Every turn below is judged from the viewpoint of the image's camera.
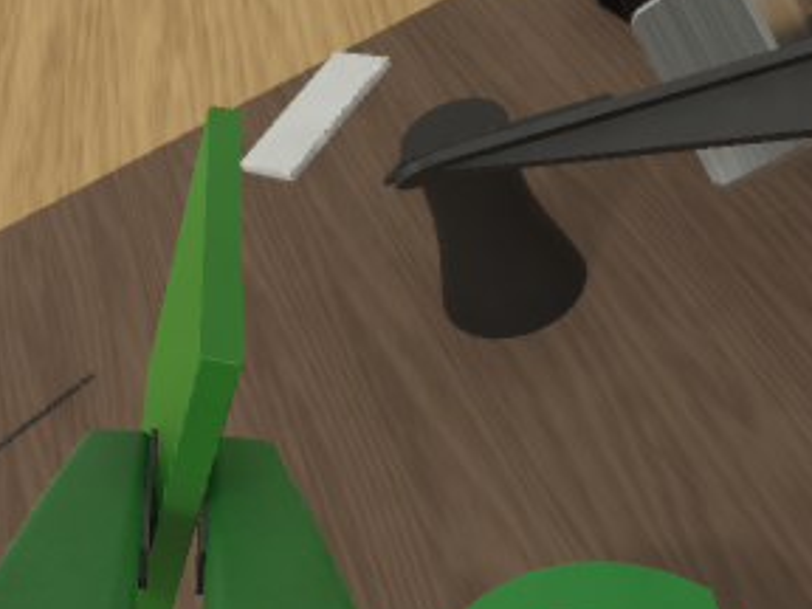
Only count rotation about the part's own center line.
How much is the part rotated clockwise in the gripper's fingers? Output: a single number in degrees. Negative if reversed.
9
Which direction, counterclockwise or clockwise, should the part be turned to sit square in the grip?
Counterclockwise
